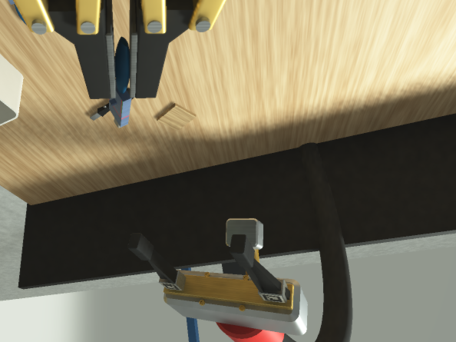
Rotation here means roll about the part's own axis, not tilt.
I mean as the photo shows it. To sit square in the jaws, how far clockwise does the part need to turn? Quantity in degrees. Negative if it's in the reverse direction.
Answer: 28
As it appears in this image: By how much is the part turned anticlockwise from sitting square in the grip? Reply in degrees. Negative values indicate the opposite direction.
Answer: 28
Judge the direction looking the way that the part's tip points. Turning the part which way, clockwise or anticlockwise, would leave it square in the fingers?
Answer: Clockwise
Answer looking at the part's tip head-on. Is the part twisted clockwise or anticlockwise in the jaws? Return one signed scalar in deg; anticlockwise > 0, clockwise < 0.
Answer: -28
